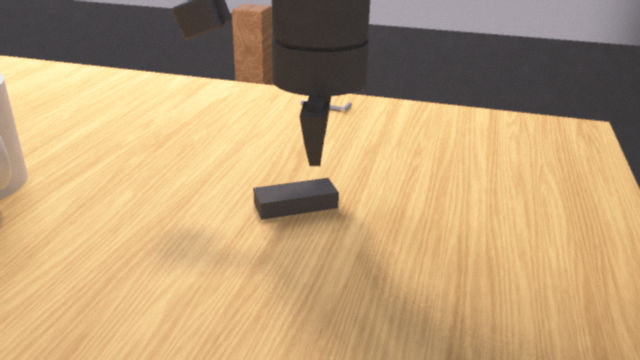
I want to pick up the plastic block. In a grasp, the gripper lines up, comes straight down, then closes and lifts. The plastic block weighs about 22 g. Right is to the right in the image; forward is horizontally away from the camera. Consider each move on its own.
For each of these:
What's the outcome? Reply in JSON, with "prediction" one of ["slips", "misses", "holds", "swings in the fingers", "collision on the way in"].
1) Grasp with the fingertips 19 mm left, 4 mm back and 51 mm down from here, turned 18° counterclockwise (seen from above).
{"prediction": "collision on the way in"}
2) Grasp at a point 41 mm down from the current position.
{"prediction": "holds"}
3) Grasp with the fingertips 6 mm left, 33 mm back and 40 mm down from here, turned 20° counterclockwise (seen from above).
{"prediction": "collision on the way in"}
